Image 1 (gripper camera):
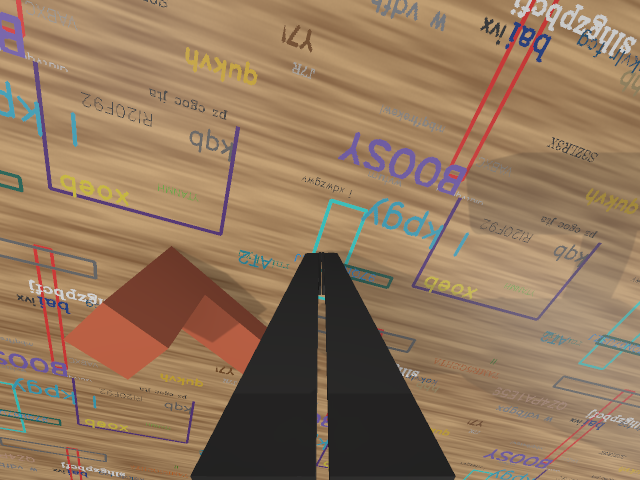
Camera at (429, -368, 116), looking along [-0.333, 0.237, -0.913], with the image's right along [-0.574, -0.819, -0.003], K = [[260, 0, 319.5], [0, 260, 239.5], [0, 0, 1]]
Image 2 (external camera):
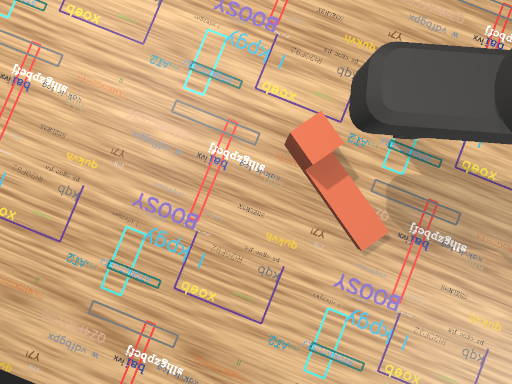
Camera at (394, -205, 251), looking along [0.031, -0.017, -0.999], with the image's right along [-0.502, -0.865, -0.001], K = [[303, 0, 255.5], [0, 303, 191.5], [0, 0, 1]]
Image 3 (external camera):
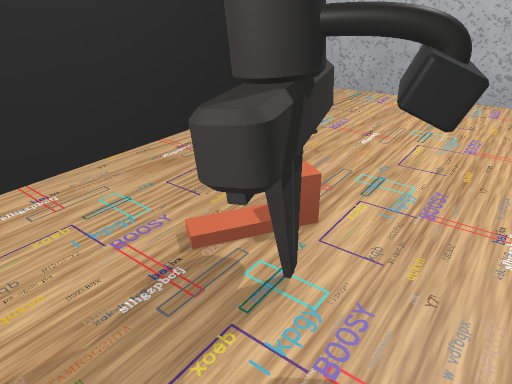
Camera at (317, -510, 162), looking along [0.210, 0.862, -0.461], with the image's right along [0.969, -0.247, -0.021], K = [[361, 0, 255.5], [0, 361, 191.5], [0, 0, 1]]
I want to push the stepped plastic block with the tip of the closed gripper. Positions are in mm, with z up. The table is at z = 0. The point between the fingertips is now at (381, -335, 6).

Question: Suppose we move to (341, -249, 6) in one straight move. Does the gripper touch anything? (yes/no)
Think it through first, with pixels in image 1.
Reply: Path of the gripper's tip: (321, 256) to (243, 376)
Height above the table: 6 mm to 6 mm
After 51 mm, a finger hits the stepped plastic block at (258, 338).
Answer: yes
